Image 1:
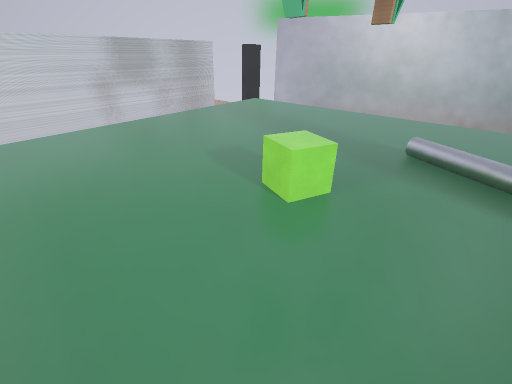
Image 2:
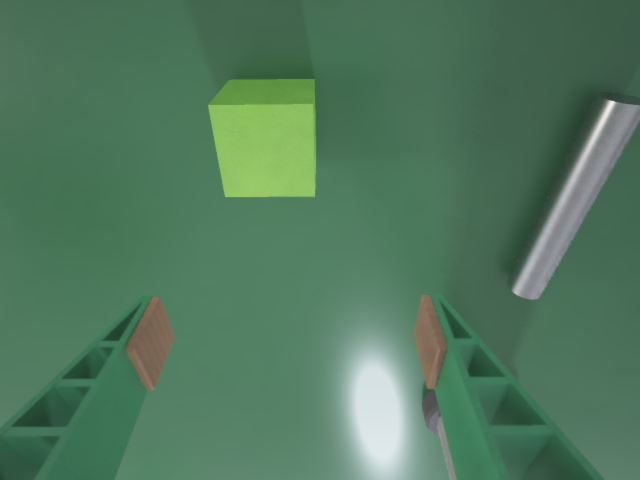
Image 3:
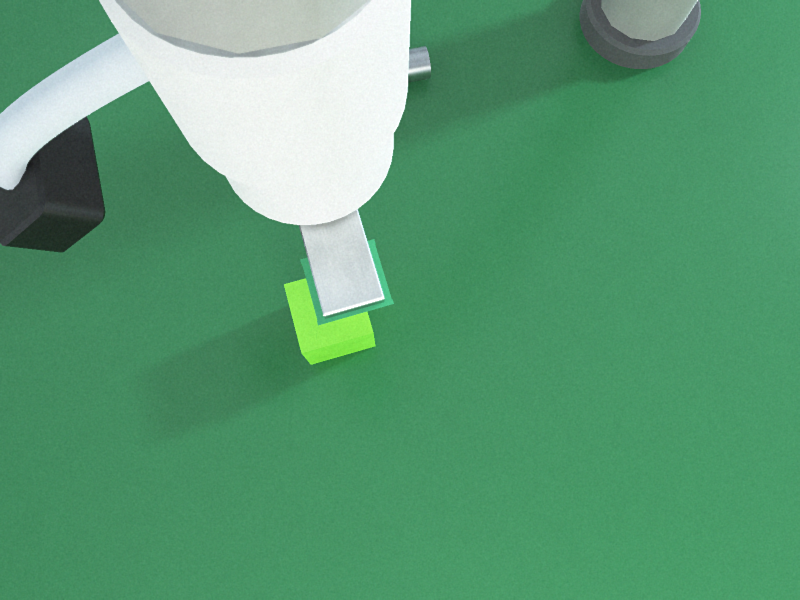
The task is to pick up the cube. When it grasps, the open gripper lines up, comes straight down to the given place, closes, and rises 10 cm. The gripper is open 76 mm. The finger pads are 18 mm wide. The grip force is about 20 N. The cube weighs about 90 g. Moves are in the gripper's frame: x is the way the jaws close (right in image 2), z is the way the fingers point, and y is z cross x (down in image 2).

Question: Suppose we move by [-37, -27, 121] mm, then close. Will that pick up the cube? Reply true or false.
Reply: false

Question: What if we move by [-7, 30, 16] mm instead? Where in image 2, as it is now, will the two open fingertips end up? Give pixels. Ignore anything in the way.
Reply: [184, 339] and [380, 338]

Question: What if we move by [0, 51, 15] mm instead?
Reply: [211, 372] and [392, 371]

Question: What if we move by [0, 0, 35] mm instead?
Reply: [199, 247] and [397, 245]

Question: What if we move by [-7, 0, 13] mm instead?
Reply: [160, 287] and [387, 285]
